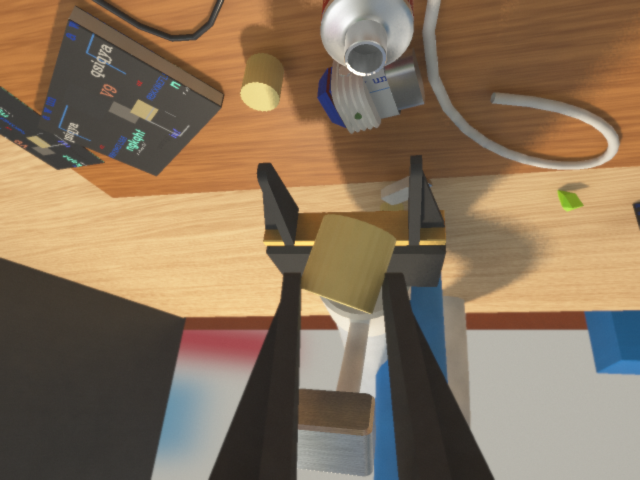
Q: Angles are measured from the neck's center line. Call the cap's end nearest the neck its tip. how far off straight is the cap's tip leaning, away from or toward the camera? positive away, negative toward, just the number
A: -13°

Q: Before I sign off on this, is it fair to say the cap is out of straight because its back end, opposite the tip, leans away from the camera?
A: Yes

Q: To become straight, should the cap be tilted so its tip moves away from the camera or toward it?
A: It should be tilted so its tip moves away from the camera.

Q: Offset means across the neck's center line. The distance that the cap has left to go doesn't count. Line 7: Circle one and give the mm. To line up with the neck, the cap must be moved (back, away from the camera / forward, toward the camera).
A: Back, away from the camera, 4.3 mm

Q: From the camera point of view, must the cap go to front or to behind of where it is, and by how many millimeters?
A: To behind, 4.3 mm

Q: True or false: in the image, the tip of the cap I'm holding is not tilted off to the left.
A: True

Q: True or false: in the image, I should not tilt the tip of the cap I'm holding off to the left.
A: False

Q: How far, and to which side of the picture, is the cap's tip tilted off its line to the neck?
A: 16° to the right
